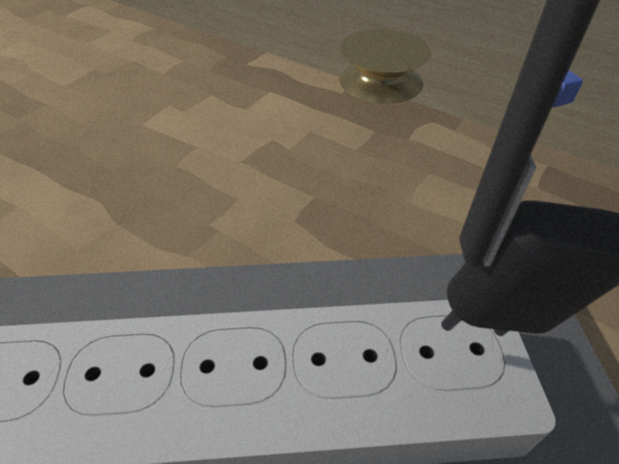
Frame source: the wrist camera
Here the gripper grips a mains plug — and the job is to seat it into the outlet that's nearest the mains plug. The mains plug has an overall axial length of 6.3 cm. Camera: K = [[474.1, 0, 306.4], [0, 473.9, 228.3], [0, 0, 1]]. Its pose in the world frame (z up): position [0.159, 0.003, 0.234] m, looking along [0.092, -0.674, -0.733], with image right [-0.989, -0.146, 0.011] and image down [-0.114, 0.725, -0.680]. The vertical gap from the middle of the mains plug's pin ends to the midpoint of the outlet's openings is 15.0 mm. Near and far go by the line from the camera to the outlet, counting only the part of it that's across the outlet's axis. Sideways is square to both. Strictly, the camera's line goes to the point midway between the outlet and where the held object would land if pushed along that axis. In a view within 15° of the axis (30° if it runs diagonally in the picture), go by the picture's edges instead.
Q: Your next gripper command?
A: Tilt the mains plug's rear end 11° to the left and 3° away from the viewer, pivoting on its lower end. Twist it 6° anticlockwise, as seen from its rear end. Move the mains plug 3 mm to the left and 2 mm toward the viewer. Then guide it straight in.
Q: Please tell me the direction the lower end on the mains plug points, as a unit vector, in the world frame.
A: [0.15, -0.13, -0.98]
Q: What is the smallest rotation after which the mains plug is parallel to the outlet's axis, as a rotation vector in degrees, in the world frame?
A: [8, 9, 0]
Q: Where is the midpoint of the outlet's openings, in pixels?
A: [451, 350]
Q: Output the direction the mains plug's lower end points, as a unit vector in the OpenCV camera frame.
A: [-0.14, 0.55, 0.82]
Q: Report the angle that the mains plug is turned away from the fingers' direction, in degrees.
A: 12°
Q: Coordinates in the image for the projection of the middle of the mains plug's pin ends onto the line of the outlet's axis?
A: [462, 329]
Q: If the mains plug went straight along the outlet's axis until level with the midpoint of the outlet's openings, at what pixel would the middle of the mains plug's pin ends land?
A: [461, 349]
